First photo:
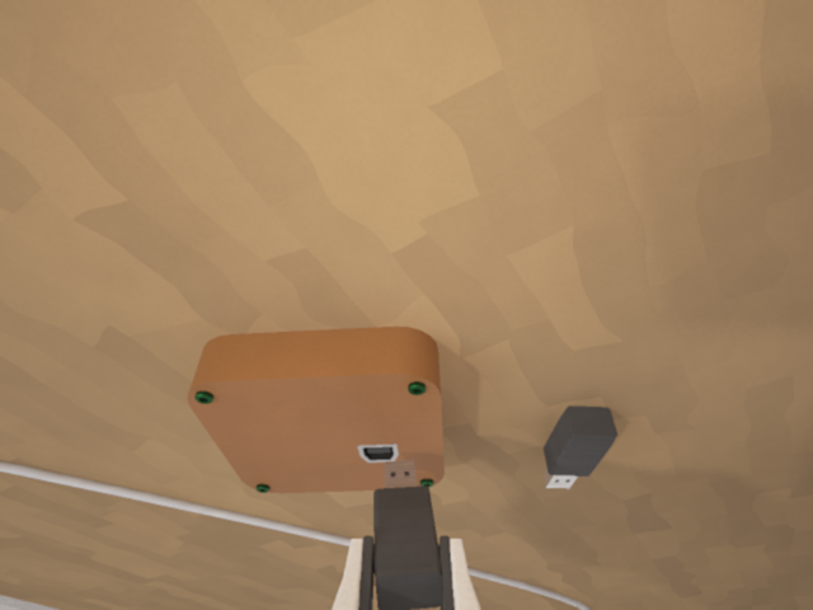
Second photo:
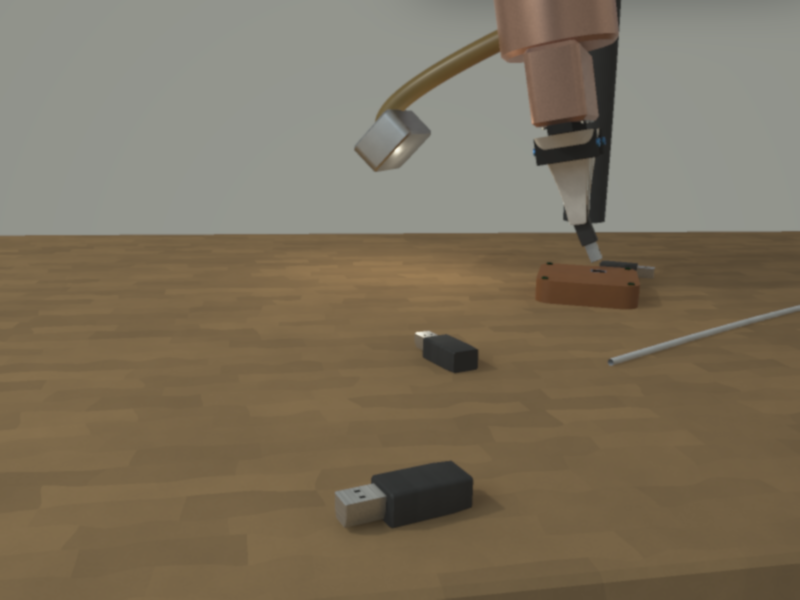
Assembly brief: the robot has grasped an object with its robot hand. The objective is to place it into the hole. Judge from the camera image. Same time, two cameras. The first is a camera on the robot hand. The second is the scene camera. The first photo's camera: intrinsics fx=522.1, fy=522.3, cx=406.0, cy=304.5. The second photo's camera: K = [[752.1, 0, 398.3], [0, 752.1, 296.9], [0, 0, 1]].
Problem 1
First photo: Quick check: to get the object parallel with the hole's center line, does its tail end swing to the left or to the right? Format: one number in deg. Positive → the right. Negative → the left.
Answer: -3
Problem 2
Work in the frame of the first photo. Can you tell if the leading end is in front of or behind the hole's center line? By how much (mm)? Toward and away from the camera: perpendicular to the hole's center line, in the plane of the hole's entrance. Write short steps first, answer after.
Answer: The first photo: leading end at [399, 471], hole at [378, 453]
The second photo: leading end at [597, 260], hole at [598, 271]
Let g be the gap along the axis, d the offset away from the first photo's camera, and s the offset to the right in the first photo
s ≈ 5.7 mm
In the first photo it looks 4.5 mm out along the axis: 0.89 g + 0.46 d - 0.01 s = 4.5
In the second photo it looks -1.5 mm across the axis (right is positive): 1.0 d + 0.09 s = -1.5
Solving: g = 6.2 mm, d = -2.0 mm
Answer: in front, 2.0 mm
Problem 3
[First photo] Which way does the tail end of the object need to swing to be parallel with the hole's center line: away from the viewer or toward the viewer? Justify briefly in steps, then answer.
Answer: If it were straight, the object would be seen about 65° from end-on
It's seen about 38° from end-on
Its tail end leans 65 - 38 = 27° toward the viewer, so its leading end points away from the viewer
Answer: away
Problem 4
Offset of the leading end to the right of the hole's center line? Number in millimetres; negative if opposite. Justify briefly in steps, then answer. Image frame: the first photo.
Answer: Leading end at [399, 471], hole at [378, 453]
Gap along the axis ≈ 6.1 mm
Pushed straight in, it lands at [399, 450]
Its miss has a component of 20.3 px to the right
Scale that way ≈ 3.57 px/mm
Offset = 20.3 / 3.57 = 5.7 mm
Answer: 5.7
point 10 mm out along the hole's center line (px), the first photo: [377, 488]
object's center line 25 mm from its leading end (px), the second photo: [583, 225]
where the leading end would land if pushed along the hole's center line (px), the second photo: [596, 269]
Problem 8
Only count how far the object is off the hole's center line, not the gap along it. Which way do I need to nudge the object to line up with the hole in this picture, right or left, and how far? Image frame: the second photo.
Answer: Right, 1.5 mm
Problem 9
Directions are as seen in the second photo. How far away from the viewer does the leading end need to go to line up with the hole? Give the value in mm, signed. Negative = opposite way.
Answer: -5.8
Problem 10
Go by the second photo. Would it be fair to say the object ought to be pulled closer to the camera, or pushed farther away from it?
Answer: pulled
